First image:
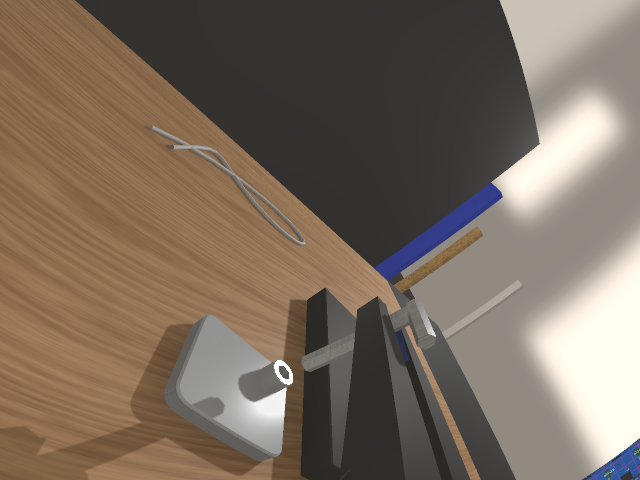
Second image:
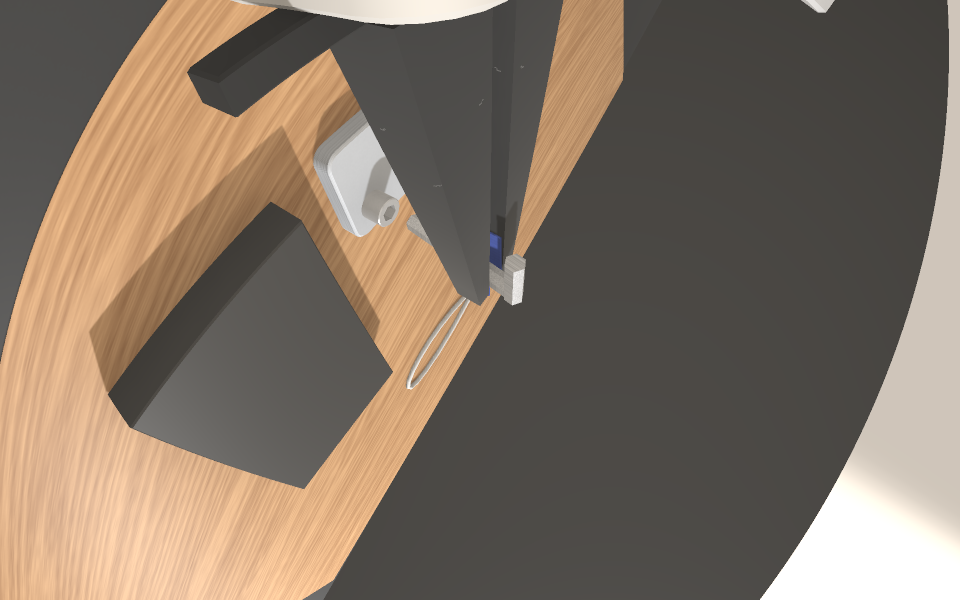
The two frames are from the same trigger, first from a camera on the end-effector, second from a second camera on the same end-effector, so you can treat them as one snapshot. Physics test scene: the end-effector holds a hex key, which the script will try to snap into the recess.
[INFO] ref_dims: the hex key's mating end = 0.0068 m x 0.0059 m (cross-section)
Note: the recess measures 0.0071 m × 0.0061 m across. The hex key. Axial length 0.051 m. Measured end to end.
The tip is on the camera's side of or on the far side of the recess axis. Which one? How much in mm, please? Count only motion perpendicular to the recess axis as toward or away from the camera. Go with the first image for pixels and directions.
2.1 mm to the camera's side
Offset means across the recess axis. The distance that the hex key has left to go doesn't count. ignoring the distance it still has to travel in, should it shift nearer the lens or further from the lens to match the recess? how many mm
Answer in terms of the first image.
further from the lens, 2.1 mm
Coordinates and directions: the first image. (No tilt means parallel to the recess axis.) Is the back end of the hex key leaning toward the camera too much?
No
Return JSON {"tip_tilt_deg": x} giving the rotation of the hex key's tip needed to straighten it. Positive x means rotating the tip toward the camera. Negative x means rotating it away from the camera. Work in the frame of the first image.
{"tip_tilt_deg": -4}
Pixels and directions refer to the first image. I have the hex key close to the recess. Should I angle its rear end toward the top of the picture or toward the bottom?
Top
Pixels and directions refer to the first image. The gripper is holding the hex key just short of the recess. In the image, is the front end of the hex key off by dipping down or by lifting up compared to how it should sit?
up
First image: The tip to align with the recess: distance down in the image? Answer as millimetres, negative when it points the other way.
-1.5
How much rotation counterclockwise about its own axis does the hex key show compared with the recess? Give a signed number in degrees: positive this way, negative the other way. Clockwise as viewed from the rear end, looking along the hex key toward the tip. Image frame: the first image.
-2
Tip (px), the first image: [305, 364]
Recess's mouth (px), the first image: [284, 372]
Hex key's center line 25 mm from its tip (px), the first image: [361, 339]
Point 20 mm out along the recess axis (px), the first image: [321, 350]
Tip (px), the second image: [411, 220]
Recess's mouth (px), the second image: [389, 212]
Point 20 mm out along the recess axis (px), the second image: [430, 234]
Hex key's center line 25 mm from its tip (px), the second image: [462, 255]
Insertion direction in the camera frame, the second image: [-0.83, -0.47, 0.30]
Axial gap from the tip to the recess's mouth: 11.6 mm
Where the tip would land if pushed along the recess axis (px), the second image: [388, 208]
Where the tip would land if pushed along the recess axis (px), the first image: [283, 376]
